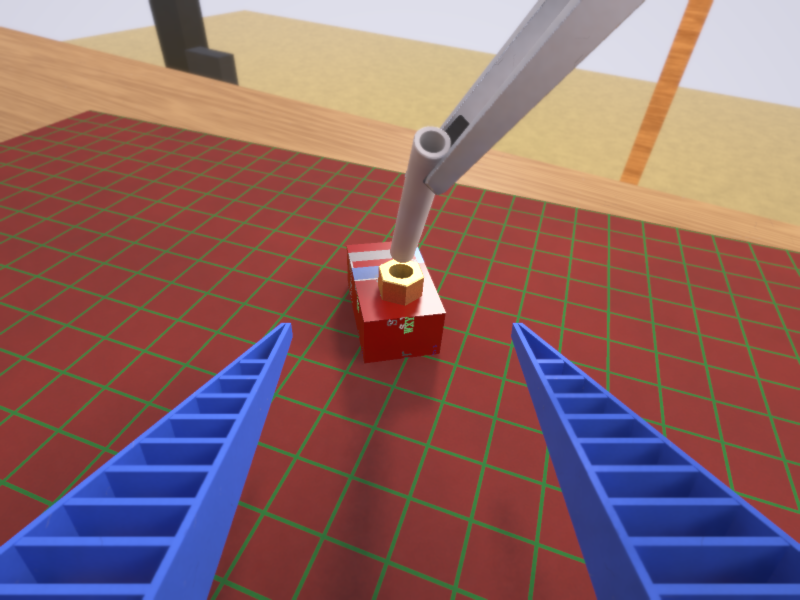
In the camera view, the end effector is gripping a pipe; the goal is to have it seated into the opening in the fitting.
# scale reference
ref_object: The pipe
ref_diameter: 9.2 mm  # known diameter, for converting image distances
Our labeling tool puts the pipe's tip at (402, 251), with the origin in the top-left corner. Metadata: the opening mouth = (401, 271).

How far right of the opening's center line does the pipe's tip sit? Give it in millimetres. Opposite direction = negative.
0.0
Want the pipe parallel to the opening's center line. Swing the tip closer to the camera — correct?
Yes
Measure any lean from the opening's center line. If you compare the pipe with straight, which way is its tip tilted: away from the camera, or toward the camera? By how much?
Away from the camera, 31 degrees
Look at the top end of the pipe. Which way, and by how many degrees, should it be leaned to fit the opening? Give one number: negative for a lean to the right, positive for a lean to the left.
+5°
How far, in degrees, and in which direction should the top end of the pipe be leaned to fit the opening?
5° to the left
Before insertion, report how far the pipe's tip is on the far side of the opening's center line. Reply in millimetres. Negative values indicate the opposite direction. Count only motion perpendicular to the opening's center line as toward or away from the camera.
0.0
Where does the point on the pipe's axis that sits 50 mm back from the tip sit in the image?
(423, 175)
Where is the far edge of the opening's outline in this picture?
(401, 263)
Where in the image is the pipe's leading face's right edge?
(414, 252)
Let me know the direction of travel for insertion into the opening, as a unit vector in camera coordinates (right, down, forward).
[-0.05, 0.76, 0.65]
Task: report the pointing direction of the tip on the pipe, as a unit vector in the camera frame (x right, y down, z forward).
[-0.11, 0.31, 0.95]
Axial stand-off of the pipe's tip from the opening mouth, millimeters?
9.0 mm
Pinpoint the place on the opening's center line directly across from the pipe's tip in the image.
(402, 251)
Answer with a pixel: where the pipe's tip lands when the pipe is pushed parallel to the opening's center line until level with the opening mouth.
(401, 271)
